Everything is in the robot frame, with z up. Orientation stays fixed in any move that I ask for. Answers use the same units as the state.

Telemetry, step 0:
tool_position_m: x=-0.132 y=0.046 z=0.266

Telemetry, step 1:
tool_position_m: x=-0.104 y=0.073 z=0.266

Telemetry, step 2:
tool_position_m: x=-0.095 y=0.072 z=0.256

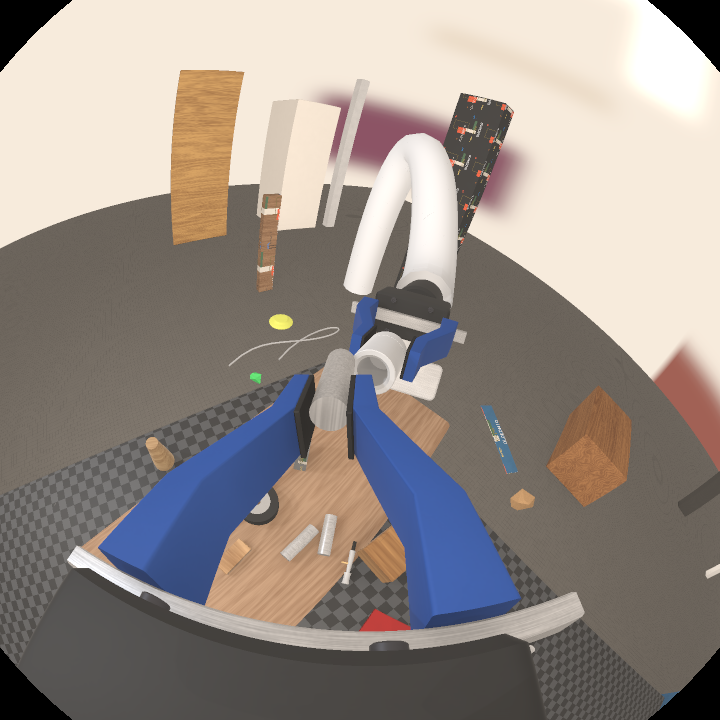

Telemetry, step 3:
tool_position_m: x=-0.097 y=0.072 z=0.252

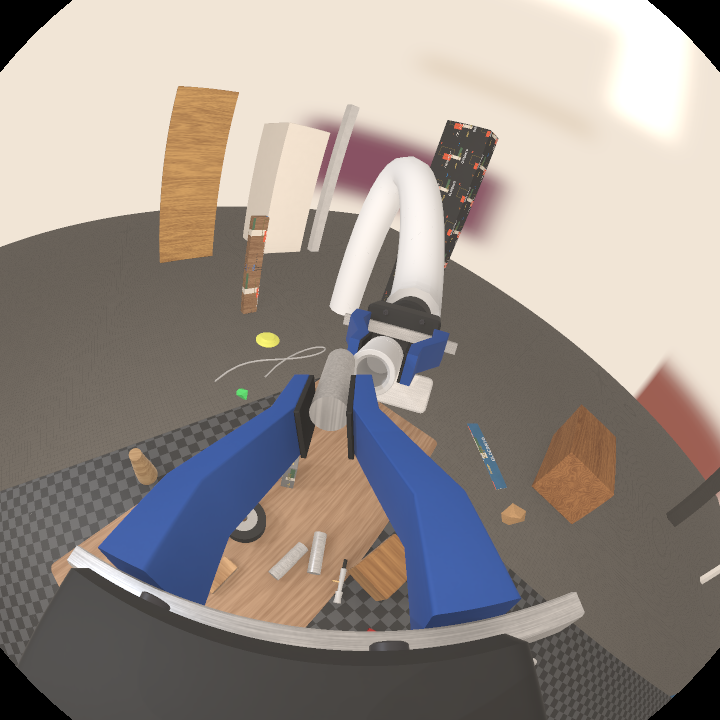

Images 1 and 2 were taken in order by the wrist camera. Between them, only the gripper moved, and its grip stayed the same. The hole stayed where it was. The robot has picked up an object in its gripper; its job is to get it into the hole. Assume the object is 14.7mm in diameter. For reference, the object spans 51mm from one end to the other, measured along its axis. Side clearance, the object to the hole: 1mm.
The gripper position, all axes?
x=-0.097 y=0.072 z=0.252
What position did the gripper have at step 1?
x=-0.104 y=0.073 z=0.266
